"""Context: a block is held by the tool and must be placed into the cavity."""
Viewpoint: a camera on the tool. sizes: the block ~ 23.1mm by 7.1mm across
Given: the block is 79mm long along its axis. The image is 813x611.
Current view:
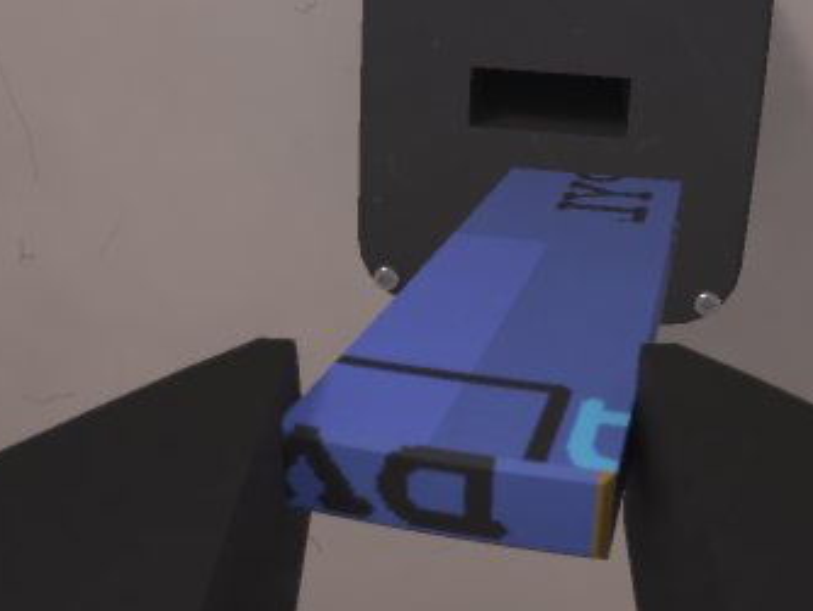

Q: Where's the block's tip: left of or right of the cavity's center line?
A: right
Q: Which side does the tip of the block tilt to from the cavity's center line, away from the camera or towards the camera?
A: away
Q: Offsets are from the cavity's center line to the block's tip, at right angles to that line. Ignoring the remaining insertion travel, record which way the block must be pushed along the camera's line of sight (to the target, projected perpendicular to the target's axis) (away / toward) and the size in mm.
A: Toward, 5.0 mm
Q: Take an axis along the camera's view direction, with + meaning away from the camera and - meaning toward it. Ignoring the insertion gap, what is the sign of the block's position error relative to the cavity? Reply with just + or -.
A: +
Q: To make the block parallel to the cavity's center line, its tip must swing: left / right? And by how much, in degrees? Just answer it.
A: left, 8 degrees
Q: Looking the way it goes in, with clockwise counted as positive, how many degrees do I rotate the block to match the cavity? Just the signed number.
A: +2
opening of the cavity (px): (549, 102)
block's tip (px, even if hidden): (595, 199)
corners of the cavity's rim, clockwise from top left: (471, 66), (631, 78), (626, 138), (468, 126)
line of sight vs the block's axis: 17 degrees
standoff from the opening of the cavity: 29.5 mm
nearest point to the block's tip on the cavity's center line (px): (539, 159)
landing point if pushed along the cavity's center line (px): (596, 135)
